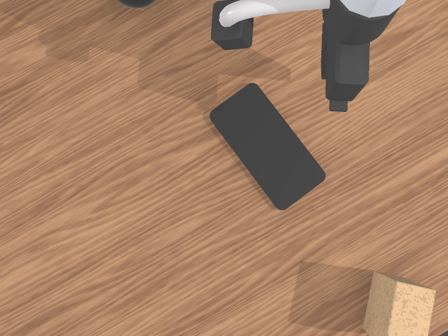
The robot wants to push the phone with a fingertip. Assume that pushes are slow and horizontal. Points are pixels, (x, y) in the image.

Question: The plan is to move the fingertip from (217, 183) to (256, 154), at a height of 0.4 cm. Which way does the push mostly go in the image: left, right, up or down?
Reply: right

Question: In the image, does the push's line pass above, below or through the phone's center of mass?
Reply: Through it

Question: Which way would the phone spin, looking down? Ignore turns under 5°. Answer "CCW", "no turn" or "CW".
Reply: no turn
